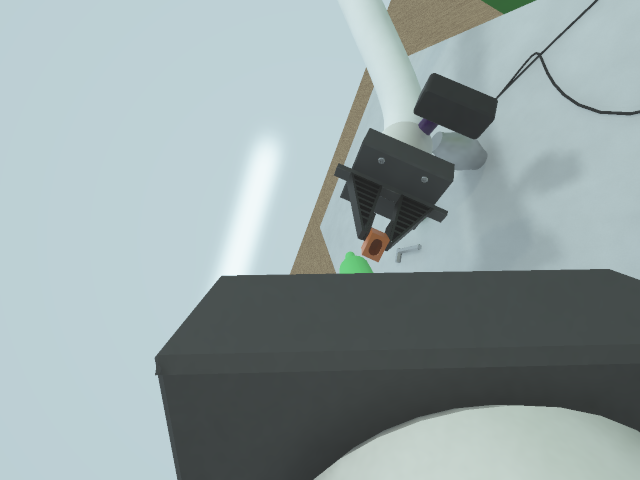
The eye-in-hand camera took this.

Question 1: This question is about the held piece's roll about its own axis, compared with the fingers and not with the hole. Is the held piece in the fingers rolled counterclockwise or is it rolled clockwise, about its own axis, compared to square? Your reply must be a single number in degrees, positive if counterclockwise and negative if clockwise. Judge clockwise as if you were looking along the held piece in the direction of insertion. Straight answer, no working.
3.2
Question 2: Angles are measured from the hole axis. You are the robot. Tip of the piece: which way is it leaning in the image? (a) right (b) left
b
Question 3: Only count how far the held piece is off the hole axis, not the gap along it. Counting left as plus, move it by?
-14.8 mm
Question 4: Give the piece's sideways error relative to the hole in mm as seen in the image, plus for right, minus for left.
-14.8 mm
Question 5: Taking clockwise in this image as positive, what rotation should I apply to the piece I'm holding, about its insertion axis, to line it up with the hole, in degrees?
+26.8°
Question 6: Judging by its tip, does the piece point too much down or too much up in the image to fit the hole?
up
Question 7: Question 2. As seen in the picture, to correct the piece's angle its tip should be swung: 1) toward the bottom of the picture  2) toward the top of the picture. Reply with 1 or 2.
1
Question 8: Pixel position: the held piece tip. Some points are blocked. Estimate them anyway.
(350, 260)
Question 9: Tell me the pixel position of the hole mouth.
(375, 247)
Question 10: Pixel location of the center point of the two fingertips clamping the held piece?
(360, 285)
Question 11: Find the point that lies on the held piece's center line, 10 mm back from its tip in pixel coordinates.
(352, 266)
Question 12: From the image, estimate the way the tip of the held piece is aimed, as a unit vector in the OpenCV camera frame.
[-0.02, -0.26, 0.97]
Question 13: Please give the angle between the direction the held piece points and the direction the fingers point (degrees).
0.0
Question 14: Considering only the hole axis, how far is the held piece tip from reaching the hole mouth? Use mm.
Hard to tell from nearly end-on: probably 14 to 32 mm. A side view would settle it.
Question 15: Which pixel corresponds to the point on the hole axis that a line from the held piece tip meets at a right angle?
(379, 260)
